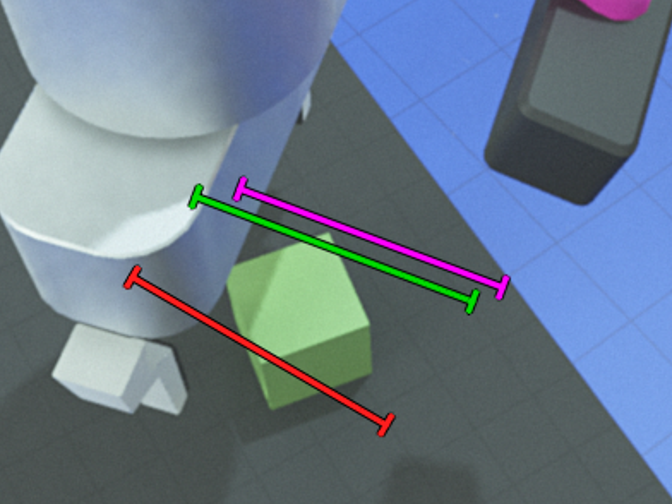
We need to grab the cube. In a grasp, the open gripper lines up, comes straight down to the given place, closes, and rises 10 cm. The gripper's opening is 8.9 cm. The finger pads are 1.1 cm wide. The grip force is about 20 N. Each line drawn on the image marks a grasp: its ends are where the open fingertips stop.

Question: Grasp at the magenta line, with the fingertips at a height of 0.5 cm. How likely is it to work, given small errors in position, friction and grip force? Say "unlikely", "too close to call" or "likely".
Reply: unlikely
